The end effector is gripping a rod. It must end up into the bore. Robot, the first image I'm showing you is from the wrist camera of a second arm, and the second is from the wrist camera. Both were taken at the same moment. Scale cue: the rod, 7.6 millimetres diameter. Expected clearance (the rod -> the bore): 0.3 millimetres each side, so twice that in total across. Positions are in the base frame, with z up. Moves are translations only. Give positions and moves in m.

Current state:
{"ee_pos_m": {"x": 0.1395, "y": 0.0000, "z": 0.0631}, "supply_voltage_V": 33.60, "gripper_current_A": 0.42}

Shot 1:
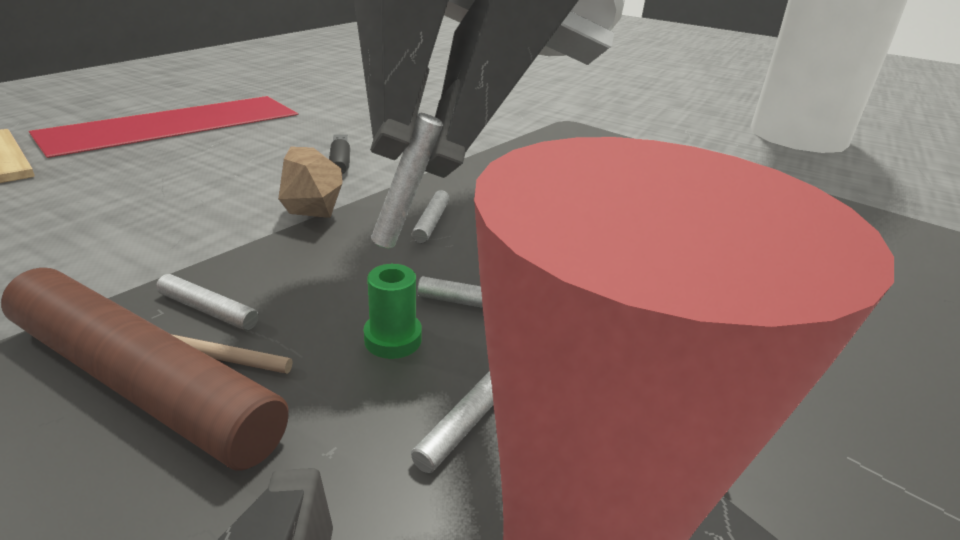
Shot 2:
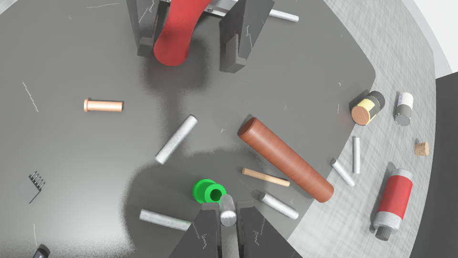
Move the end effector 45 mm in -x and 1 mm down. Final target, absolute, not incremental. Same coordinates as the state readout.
{"x": 0.0945, "y": 0.0000, "z": 0.0621}
